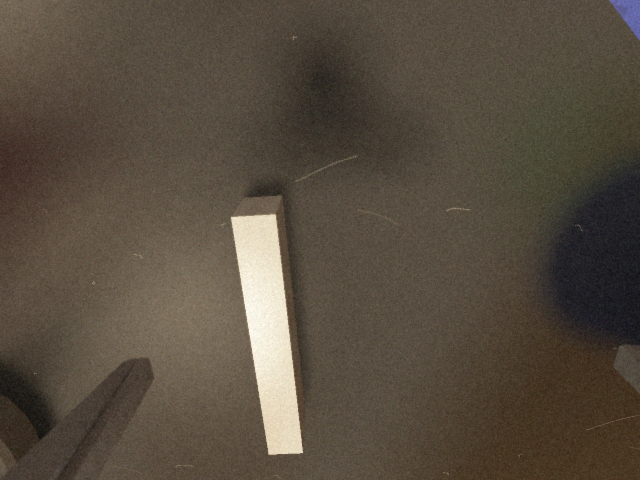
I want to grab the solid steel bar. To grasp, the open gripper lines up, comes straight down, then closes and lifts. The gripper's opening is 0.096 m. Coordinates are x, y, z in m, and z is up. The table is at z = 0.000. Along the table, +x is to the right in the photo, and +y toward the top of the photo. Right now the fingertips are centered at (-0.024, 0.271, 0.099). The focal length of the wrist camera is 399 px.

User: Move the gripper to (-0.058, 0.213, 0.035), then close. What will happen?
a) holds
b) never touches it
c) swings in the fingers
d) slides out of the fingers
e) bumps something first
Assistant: b

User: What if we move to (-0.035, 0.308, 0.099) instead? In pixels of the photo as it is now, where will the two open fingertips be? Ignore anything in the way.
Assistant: (58, 195) and (612, 175)

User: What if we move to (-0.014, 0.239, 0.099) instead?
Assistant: (215, 472) and (620, 464)

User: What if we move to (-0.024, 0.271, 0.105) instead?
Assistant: (139, 390) and (638, 377)

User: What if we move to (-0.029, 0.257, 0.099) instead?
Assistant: (142, 415) and (576, 405)

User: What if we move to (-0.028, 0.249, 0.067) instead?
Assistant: (193, 355) and (510, 347)

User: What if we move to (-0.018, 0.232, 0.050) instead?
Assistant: (241, 363) and (510, 356)
